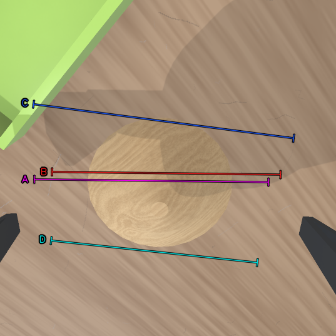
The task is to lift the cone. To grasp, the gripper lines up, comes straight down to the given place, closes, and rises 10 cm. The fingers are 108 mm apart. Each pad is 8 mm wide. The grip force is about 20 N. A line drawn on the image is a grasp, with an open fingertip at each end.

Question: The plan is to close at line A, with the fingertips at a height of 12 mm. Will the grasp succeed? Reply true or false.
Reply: false
